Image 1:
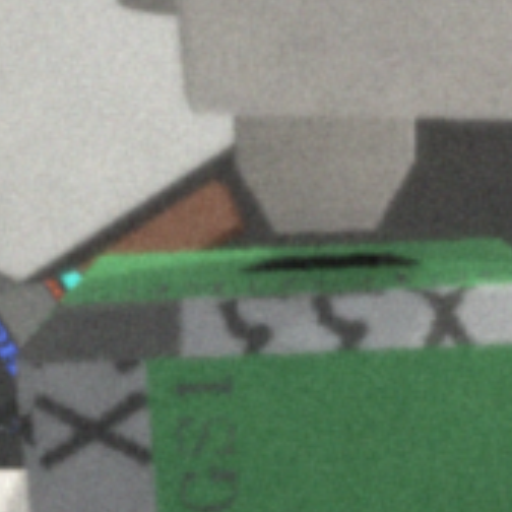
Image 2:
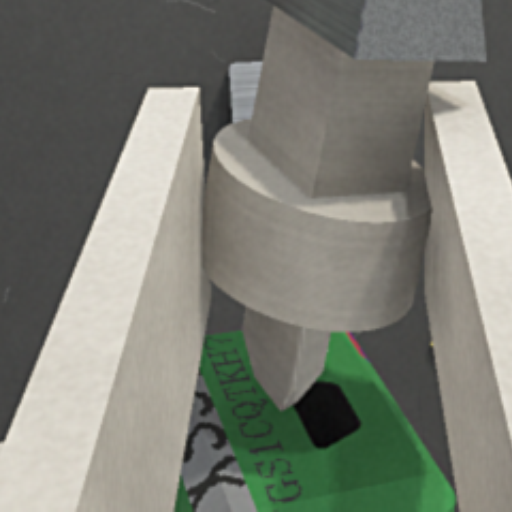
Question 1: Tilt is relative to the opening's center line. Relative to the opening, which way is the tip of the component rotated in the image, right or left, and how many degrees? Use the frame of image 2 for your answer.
Left, 7 degrees
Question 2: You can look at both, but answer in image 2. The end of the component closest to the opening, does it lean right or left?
It leans left.
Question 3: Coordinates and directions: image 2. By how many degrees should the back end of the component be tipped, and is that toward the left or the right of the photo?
7°, toward the left.
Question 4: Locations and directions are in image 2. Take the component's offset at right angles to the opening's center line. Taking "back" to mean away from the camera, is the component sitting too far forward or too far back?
too far forward
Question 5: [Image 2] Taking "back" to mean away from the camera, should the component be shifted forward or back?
back
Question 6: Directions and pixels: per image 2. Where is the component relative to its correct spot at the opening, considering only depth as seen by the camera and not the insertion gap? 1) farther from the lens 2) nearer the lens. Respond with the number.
2
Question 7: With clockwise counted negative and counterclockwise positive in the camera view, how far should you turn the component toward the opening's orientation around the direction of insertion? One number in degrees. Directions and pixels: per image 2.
-10°
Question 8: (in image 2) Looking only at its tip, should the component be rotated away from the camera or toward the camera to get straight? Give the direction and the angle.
Away from the camera, 2°
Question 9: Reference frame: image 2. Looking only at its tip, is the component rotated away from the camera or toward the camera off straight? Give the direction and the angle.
Toward the camera, 2°
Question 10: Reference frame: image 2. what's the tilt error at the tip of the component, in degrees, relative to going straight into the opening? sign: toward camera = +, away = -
+2°
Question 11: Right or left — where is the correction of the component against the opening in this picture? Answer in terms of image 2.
Right
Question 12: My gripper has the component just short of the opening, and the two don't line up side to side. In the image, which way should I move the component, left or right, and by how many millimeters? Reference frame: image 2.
Right, 4.6 mm
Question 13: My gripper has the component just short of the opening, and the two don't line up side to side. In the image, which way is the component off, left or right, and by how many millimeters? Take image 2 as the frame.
Left, 4.6 mm
